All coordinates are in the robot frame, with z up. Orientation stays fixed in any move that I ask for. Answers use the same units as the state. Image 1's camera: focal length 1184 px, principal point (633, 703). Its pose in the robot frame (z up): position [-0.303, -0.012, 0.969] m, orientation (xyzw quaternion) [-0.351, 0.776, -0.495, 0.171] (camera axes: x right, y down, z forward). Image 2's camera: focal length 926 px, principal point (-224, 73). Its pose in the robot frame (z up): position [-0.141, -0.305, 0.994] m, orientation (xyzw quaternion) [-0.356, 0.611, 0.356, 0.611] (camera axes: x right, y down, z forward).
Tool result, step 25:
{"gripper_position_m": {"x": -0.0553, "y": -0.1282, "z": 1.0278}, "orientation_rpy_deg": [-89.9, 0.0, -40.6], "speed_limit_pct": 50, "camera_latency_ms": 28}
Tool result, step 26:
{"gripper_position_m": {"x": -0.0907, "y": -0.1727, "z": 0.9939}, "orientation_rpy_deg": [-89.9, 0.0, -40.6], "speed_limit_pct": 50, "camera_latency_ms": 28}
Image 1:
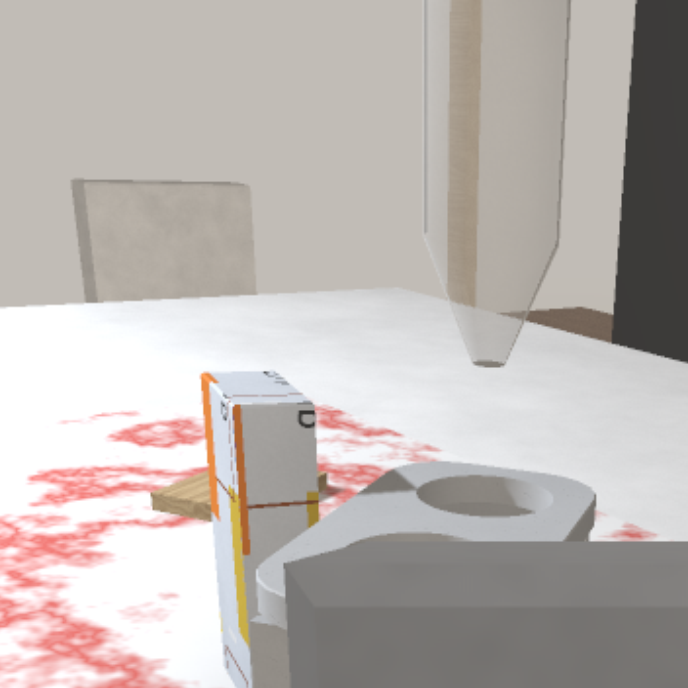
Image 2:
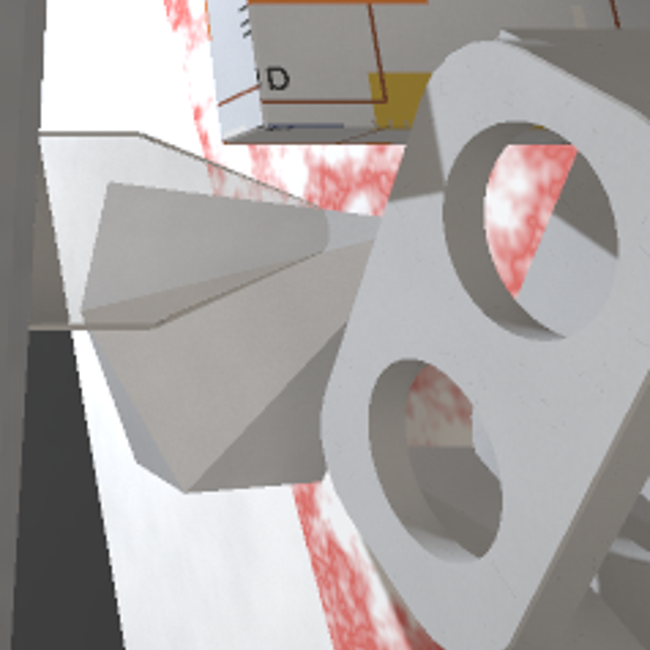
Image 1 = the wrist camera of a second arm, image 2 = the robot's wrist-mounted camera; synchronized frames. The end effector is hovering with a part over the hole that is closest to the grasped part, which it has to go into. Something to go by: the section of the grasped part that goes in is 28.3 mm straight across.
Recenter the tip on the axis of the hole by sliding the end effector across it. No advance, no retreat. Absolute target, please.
{"x": -0.0908, "y": -0.1728, "z": 0.9939}
